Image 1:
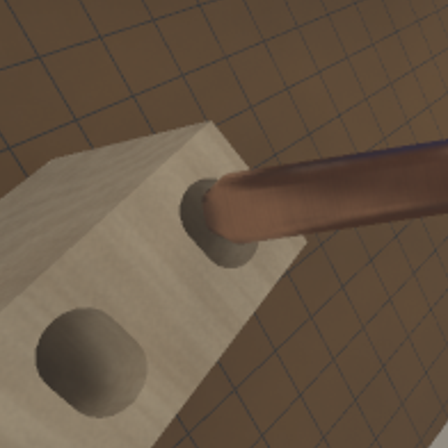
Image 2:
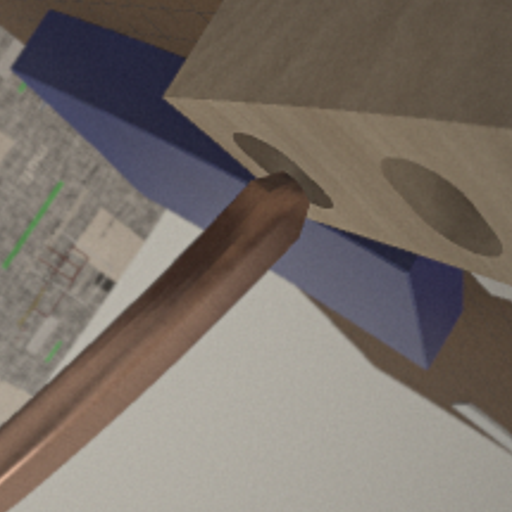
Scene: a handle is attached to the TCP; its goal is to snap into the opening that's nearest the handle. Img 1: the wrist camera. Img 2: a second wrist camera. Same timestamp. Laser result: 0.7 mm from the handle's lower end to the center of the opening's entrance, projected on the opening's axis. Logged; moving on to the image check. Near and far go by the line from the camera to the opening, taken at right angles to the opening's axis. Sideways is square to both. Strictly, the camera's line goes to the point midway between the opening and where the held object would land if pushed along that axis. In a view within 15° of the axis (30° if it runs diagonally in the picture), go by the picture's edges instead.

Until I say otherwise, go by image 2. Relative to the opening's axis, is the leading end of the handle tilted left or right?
Right
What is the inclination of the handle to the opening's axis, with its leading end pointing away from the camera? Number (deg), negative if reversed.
-2
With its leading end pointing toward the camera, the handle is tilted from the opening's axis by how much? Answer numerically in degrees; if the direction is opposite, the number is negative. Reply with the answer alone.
+2
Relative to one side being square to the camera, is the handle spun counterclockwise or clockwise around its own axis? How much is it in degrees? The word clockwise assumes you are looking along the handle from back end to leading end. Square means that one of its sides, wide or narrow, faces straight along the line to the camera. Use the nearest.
30 deg counterclockwise
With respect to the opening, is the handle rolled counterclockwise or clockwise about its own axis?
Clockwise
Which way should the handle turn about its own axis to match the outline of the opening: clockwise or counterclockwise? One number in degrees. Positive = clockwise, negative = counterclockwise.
-28
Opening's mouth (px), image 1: (221, 223)
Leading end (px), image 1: (212, 212)
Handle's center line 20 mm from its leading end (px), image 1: (329, 194)
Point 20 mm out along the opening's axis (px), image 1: (320, 203)
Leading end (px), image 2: (295, 188)
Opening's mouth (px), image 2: (283, 171)
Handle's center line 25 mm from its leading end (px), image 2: (160, 327)
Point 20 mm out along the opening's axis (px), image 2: (198, 303)
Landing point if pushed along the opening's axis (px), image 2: (298, 184)
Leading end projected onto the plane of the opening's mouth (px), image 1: (209, 212)
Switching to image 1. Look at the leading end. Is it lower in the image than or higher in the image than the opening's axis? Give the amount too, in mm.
2 mm higher
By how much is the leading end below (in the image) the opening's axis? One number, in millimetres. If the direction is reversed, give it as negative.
-2
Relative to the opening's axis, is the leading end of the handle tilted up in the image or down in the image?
Up
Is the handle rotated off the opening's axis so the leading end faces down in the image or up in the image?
Up
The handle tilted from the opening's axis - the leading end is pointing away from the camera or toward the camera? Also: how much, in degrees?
11 deg toward
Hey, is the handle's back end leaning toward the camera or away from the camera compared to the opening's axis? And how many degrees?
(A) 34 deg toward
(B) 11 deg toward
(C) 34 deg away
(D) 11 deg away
D
